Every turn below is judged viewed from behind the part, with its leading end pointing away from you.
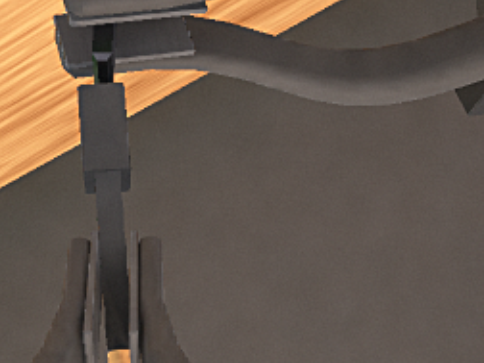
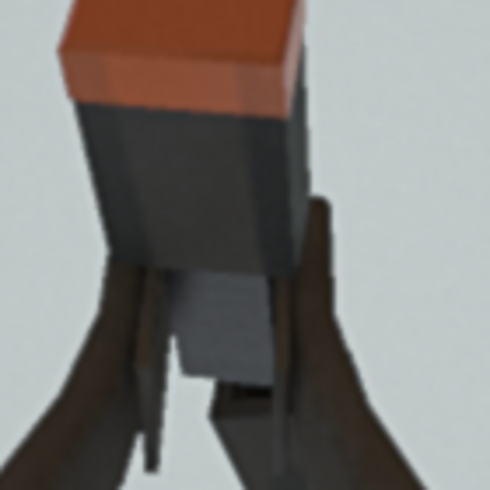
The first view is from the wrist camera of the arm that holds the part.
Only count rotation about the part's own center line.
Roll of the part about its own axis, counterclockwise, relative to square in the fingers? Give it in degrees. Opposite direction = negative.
-3
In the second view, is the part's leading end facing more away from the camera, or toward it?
toward
